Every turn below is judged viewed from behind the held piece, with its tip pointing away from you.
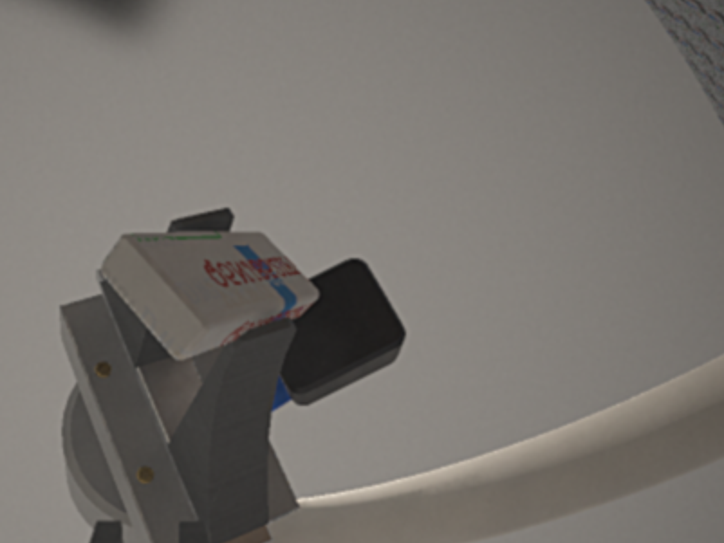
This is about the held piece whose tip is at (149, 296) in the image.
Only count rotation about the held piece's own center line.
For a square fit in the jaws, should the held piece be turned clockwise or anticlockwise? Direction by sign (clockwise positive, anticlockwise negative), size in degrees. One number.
-10
